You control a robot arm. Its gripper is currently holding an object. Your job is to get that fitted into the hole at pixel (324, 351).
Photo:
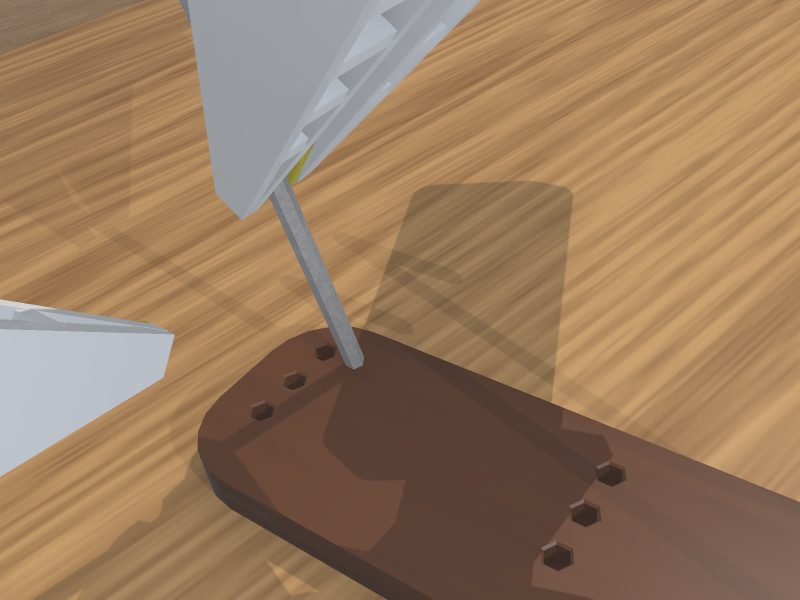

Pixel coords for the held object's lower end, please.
(355, 362)
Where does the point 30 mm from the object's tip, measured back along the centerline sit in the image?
(295, 227)
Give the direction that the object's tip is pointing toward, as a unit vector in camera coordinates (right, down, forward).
[0.22, 0.64, 0.74]
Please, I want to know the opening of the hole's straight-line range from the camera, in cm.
14.4 cm
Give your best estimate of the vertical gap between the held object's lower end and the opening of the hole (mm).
0.4 mm
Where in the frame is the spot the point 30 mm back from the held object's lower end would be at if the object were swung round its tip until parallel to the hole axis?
(326, 199)
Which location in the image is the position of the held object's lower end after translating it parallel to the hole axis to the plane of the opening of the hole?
(355, 364)
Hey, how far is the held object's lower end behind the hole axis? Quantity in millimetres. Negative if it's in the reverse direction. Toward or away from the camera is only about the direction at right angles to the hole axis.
-4.4
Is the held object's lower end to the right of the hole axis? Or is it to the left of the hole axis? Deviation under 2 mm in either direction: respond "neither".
right
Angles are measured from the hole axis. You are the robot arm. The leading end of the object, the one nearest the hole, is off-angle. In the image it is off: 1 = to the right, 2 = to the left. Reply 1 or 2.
1
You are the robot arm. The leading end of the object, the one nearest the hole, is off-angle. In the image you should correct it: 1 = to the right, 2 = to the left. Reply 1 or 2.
2
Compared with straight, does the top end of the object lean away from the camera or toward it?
toward
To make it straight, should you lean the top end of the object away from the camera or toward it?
away
